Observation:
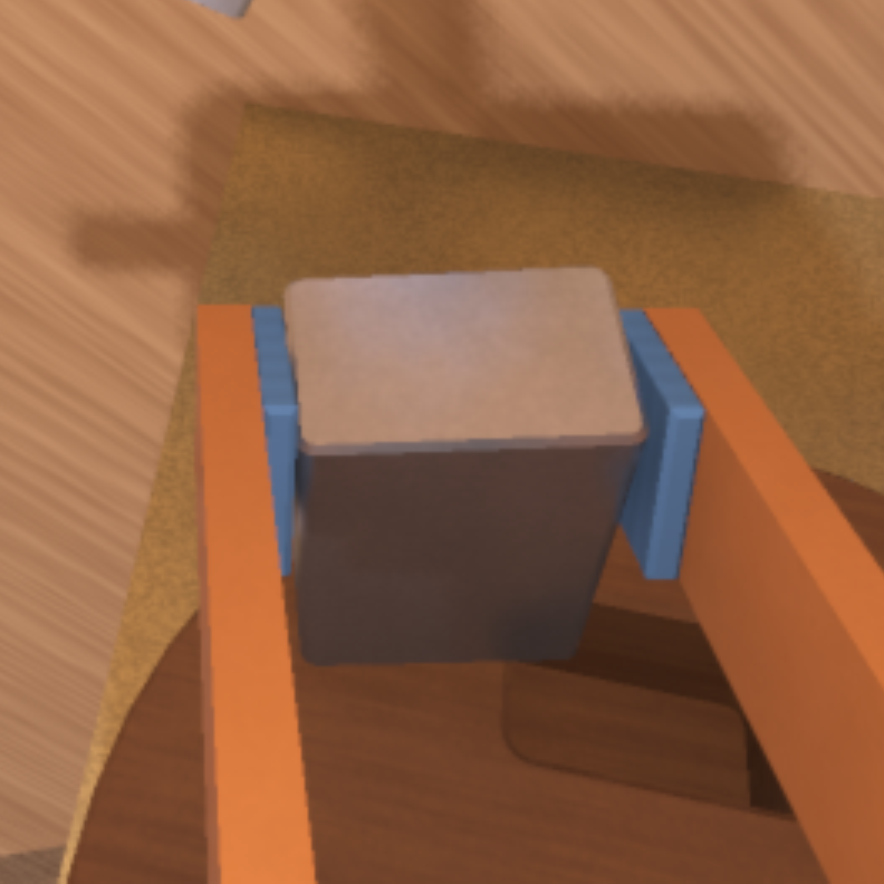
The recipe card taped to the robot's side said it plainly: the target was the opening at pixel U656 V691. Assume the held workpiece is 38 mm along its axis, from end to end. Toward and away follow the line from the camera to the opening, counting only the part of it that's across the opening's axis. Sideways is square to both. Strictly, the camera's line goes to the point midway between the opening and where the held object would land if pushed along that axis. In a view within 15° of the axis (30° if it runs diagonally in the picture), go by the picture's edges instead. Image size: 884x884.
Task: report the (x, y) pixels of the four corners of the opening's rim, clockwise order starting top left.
(516, 582), (794, 637), (812, 815), (510, 749)
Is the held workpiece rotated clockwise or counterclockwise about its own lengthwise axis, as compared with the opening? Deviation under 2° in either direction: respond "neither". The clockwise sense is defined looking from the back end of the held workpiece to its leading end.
counterclockwise
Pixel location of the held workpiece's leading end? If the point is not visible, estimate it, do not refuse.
(428, 583)
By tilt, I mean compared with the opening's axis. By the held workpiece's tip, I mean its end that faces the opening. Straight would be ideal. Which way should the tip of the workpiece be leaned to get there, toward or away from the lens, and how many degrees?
Toward the lens, 4°
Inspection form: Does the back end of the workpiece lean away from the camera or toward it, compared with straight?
The back end leans 4° toward the camera.
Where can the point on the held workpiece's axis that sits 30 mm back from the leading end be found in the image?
(450, 410)
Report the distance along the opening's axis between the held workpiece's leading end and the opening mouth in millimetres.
4.3 mm
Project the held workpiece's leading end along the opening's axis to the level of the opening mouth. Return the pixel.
(422, 604)
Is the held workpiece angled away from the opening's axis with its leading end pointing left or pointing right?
right
